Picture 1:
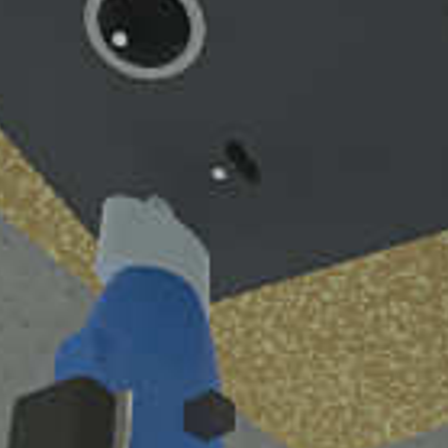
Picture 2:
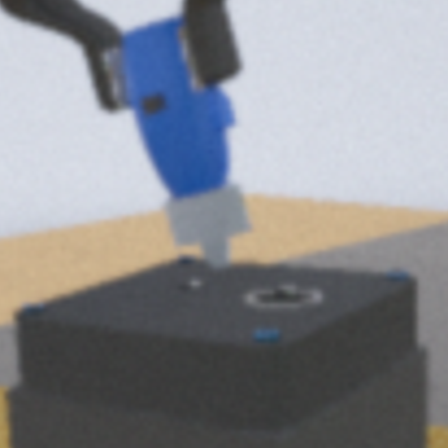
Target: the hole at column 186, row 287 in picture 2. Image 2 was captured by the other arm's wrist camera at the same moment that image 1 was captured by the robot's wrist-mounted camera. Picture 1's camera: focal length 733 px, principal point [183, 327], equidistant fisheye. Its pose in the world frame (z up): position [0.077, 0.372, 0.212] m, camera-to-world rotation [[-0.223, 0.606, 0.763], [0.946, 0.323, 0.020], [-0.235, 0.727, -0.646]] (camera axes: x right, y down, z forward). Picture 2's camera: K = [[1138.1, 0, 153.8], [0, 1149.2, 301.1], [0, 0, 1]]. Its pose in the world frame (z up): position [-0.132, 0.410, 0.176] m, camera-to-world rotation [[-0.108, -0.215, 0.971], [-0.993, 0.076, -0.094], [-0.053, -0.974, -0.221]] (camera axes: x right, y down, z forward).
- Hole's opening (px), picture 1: [242, 163]
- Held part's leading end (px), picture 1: [160, 202]
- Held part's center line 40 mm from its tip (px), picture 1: [147, 408]
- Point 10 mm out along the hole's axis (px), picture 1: [231, 200]
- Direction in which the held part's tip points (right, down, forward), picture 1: [0.03, -0.81, 0.59]
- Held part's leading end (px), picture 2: [221, 266]
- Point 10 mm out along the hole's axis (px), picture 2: [184, 248]
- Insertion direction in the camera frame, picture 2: [0.05, 0.97, 0.22]
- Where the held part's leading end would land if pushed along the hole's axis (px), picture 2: [221, 275]
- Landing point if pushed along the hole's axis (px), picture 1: [164, 194]

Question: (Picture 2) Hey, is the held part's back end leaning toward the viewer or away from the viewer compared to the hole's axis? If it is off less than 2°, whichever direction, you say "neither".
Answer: neither

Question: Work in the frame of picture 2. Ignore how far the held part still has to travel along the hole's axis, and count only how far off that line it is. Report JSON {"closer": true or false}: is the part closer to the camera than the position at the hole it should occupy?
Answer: {"closer": false}

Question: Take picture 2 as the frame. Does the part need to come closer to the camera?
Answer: Yes.

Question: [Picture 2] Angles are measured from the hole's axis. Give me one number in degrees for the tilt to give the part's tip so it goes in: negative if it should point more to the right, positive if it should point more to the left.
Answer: +13.1°

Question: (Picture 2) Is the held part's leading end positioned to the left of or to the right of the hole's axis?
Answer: Right

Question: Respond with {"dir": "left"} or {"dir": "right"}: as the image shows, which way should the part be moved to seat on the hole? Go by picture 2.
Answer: {"dir": "left"}

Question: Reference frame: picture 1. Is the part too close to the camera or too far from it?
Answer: Too far

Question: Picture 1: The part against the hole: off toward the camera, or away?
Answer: away
